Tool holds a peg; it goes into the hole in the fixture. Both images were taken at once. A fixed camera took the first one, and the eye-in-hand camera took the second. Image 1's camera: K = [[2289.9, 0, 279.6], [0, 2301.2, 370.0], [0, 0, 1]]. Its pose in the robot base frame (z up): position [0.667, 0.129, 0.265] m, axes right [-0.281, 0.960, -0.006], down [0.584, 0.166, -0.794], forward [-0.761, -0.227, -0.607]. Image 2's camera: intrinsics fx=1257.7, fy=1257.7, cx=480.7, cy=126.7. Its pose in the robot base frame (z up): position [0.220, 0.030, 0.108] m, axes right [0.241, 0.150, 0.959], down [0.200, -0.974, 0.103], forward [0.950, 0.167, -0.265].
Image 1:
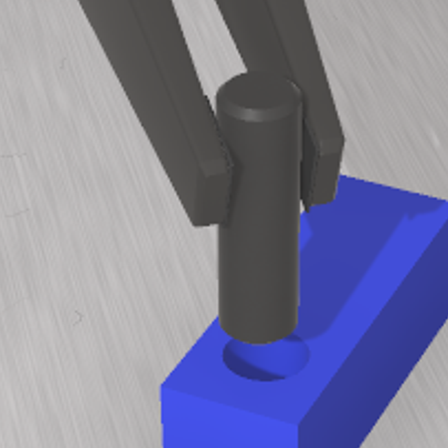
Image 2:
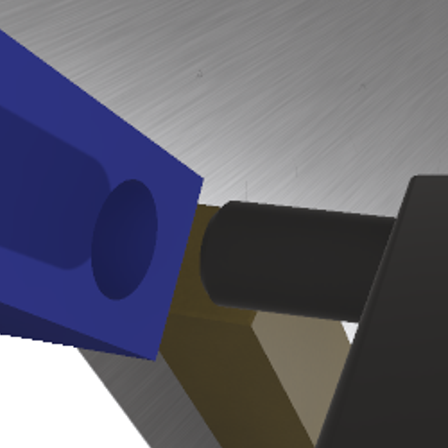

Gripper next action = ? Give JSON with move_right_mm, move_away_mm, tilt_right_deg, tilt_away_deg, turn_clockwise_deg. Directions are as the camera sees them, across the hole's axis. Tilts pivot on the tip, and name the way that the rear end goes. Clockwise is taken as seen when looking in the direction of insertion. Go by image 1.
{"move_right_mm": 1.3, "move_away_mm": 5.2, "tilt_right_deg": -1, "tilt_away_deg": 3, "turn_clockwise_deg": 0}
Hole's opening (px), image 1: (266, 354)
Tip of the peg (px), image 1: (258, 324)
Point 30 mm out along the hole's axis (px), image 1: (264, 209)
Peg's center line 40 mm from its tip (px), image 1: (258, 127)
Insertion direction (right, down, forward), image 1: [0.01, 0.79, 0.61]
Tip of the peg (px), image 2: (218, 252)
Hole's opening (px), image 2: (125, 239)
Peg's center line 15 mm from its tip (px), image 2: (329, 264)
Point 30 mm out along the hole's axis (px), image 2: (347, 271)
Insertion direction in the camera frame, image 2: [-0.96, -0.10, 0.26]
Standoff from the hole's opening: 10.3 mm
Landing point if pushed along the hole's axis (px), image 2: (147, 241)
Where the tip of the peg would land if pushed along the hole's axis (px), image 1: (259, 372)
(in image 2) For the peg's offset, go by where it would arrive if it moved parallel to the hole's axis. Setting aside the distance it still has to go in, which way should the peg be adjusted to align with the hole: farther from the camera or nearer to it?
Nearer
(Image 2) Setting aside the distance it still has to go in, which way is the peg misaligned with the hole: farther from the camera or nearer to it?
Farther
